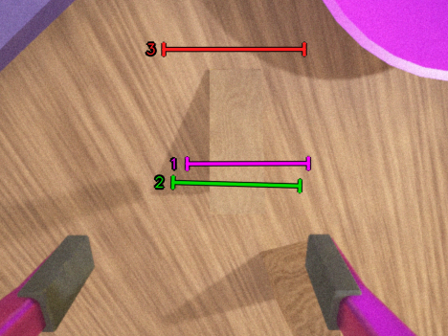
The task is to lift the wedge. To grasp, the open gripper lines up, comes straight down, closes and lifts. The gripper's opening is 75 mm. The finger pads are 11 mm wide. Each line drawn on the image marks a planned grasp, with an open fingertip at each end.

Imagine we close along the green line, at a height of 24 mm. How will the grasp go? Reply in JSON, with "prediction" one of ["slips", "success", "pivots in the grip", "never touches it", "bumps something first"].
{"prediction": "success"}
